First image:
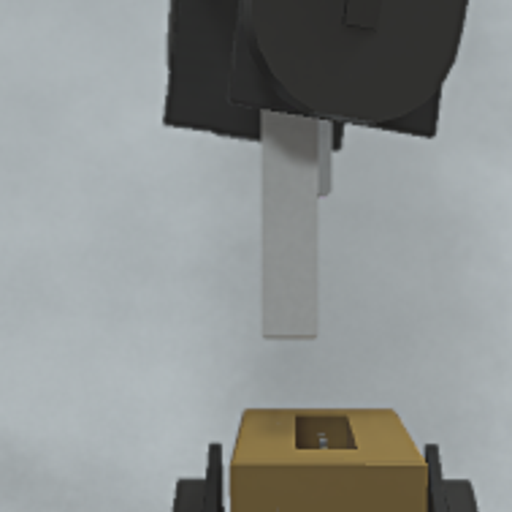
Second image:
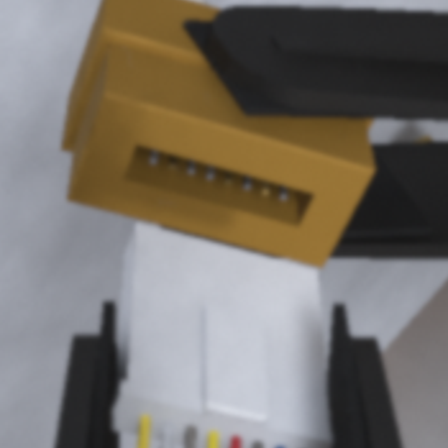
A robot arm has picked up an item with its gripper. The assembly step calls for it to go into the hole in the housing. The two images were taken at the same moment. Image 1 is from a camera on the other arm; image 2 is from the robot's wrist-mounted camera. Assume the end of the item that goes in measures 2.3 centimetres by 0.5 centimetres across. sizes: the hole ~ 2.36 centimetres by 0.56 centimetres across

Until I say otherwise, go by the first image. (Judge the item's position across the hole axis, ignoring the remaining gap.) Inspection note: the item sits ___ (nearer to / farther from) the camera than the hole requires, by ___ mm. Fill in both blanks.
Nearer to, 1.4 mm
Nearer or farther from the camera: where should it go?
farther
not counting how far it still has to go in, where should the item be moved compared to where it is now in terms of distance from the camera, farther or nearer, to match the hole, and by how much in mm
farther, 1.4 mm
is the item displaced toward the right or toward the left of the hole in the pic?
toward the left
